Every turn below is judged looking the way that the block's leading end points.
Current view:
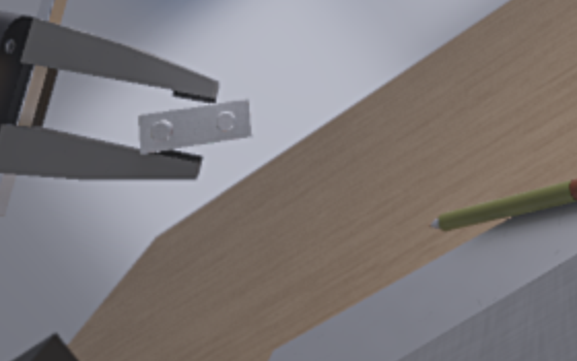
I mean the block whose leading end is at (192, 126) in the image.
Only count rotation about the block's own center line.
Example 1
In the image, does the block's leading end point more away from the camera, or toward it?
toward
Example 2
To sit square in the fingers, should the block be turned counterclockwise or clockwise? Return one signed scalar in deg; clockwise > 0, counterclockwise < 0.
-18
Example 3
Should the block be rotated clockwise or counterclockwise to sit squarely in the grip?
counterclockwise
